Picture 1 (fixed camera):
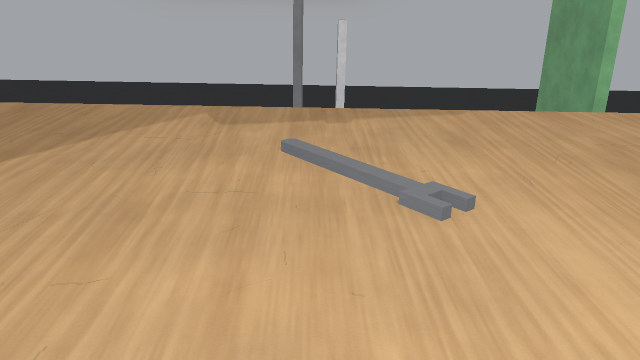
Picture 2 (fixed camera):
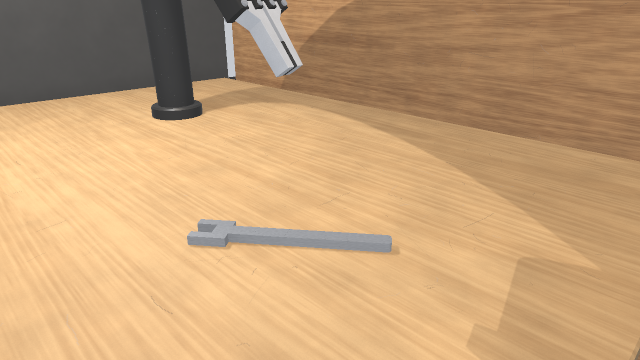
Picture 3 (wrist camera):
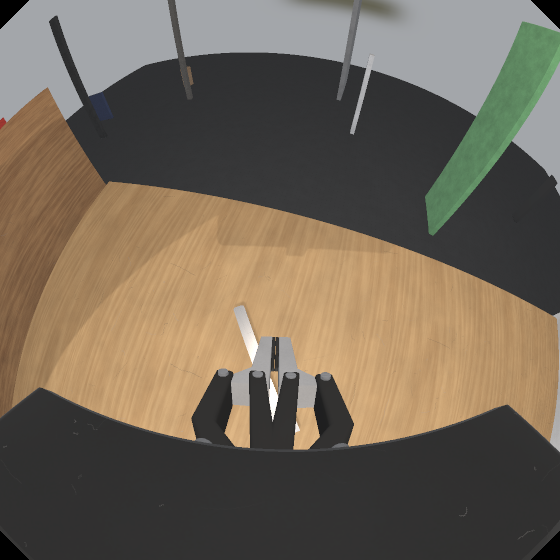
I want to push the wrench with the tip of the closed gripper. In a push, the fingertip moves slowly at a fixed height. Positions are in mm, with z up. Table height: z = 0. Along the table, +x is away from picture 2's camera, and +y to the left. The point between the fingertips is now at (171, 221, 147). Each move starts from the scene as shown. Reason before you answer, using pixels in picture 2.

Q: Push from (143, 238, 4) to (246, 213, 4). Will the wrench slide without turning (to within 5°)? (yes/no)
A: Center of mass: (281, 236)
Path: (270, 269) to (306, 209)
Looking along the push, its line passes 7 mm right of the center of mass.
Pushing on the right turns it counterclockwise.
Answer: no

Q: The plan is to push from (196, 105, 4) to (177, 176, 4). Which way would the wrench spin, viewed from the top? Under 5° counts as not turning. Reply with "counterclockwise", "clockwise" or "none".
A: Center of mass: (281, 236)
Path: (429, 234) to (348, 245)
Looking along the push, its line passes 29 mm left of the center of mass.
Pushing on the left turns it clockwise.
Answer: clockwise

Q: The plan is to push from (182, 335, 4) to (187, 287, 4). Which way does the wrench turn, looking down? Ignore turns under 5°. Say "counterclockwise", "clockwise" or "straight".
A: Center of mass: (281, 236)
Path: (159, 242) to (217, 239)
Looking along the push, its line passes 1 mm left of the center of mass.
That leaves almost no lever to turn it.
Answer: straight

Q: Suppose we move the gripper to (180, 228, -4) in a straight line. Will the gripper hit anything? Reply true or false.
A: Path of the gripper's tip: (289, 71) to (287, 252)
Height above the table: 147 mm to -4 mm
After 137 mm, a finger hits the wrench at (287, 234).
Answer: true

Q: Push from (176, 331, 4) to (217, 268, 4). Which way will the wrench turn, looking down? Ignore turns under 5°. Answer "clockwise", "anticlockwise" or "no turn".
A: Center of mass: (281, 236)
Path: (162, 246) to (245, 223)
Looking along the push, its line passes 40 mm left of the center of mass.
Pushing on the left turns it clockwise.
Answer: clockwise

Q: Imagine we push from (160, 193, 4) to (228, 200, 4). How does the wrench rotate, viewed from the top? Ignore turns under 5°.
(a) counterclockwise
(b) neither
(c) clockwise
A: Center of mass: (281, 236)
Path: (328, 257) to (320, 217)
Looking along the push, its line passes 37 mm right of the center of mass.
Pushing on the right turns it counterclockwise.
Answer: a

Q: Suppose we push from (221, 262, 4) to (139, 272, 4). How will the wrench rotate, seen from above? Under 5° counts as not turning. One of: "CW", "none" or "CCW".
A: Center of mass: (281, 236)
Path: (253, 221) to (223, 272)
Looking along the push, its line passes 32 mm right of the center of mass.
Pushing on the right turns it counterclockwise.
Answer: CCW

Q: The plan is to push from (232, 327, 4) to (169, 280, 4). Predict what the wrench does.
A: Center of mass: (281, 236)
Path: (185, 216) to (222, 250)
Looking along the push, its line passes 51 mm right of the center of mass.
Pushing on the right turns it counterclockwise.
Answer: It slides, and turns counterclockwise by about 20° (seen from above).
